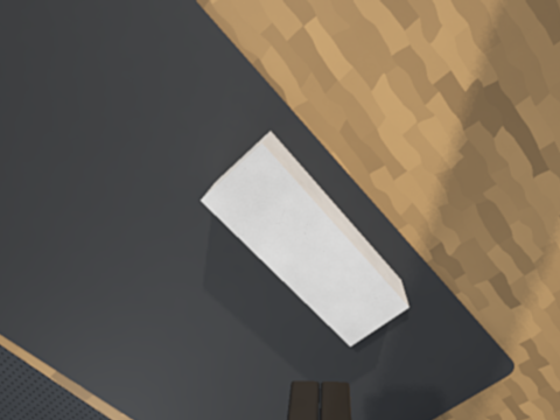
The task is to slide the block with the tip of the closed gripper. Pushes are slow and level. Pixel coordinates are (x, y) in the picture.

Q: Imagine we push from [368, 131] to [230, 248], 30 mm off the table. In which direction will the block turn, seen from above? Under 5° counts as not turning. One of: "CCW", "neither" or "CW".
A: CCW
